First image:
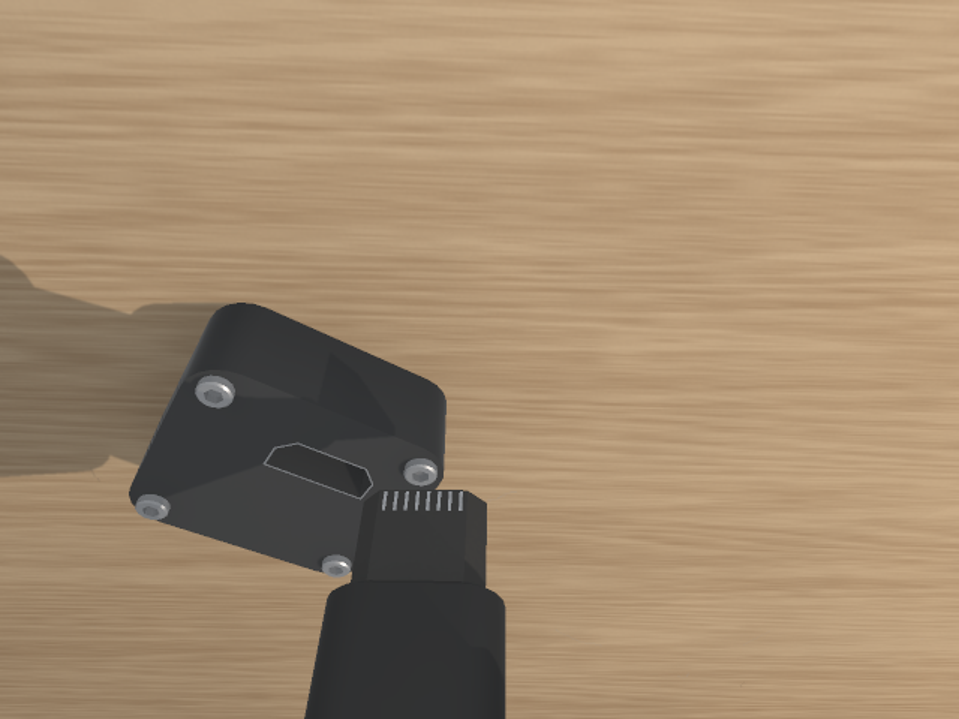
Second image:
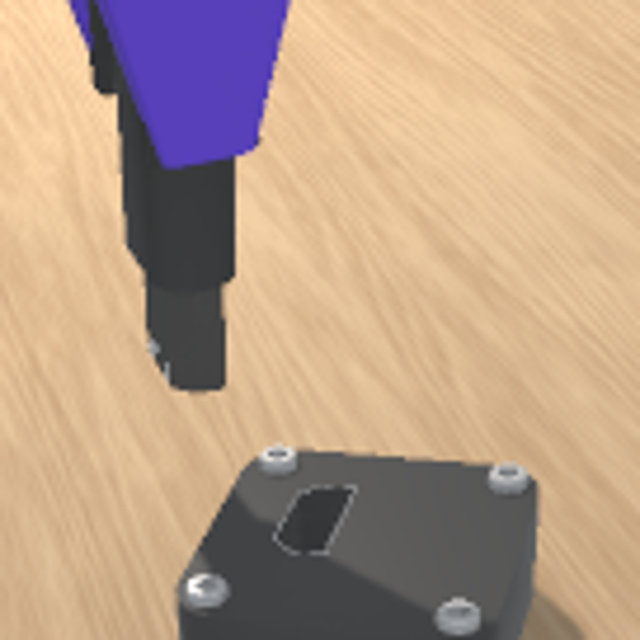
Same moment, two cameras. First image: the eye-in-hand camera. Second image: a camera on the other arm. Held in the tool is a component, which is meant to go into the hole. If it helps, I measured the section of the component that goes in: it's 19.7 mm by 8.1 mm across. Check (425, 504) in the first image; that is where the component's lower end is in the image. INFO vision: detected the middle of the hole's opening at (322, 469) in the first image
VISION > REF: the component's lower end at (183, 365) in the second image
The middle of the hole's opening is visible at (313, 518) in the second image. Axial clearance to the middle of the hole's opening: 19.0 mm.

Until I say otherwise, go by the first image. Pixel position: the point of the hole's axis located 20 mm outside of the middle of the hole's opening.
(304, 559)
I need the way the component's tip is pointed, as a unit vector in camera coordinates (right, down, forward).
[0.02, -0.69, 0.72]
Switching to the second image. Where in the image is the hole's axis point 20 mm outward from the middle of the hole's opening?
(309, 400)
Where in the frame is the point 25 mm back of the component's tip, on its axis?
(177, 207)
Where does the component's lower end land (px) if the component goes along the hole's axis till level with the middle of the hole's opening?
(192, 473)
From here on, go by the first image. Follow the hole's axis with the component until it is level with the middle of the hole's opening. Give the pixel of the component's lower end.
(430, 418)
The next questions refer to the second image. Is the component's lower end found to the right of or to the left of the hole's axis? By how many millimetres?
Left, 19 mm
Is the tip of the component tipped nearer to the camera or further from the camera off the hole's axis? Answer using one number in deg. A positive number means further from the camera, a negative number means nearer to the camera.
1.1
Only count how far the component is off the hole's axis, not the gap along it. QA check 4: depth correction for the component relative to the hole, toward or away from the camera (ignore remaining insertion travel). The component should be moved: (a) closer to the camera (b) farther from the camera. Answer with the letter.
a
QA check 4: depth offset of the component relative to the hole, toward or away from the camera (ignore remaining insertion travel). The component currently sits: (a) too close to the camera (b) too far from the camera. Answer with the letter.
b
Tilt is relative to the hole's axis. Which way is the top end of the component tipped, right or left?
It's tipped right.
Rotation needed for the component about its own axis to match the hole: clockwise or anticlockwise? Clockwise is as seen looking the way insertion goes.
Clockwise
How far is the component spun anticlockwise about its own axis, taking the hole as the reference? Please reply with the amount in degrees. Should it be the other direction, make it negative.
33.4
